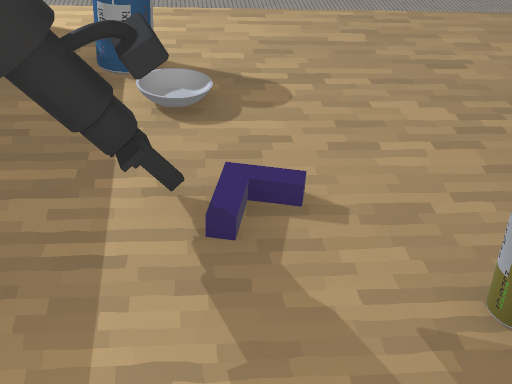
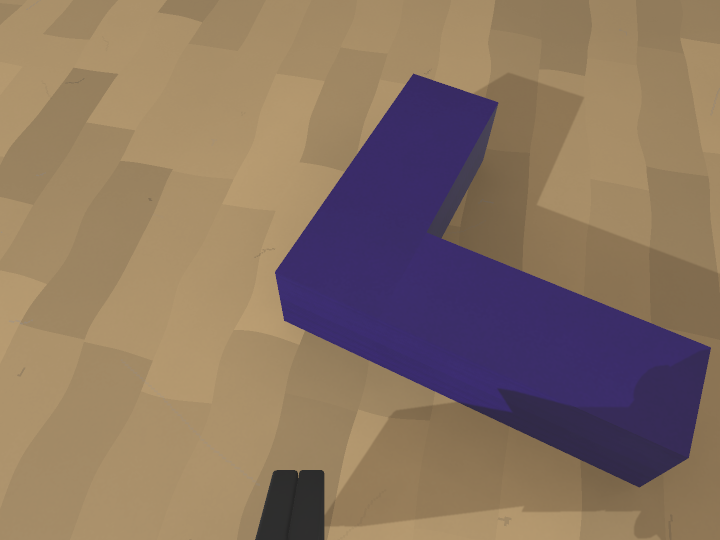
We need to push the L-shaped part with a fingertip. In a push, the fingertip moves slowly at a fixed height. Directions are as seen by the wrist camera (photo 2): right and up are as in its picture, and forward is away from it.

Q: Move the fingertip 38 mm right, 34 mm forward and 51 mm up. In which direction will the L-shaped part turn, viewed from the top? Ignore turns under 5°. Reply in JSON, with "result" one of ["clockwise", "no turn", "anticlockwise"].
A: {"result": "no turn"}
